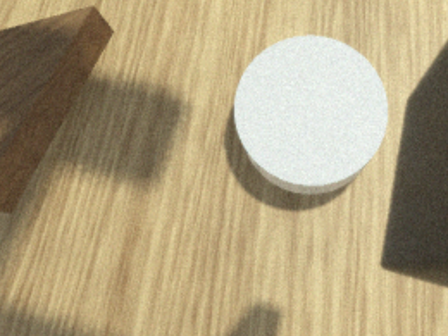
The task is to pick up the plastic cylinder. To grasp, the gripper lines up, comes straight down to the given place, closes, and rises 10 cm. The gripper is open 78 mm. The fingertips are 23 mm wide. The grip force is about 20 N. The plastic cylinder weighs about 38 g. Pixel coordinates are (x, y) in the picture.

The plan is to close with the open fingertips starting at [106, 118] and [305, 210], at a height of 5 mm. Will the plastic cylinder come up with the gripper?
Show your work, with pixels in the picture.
Way in: a finger hits the plastic cylinder at [322, 170].
Answer: No.
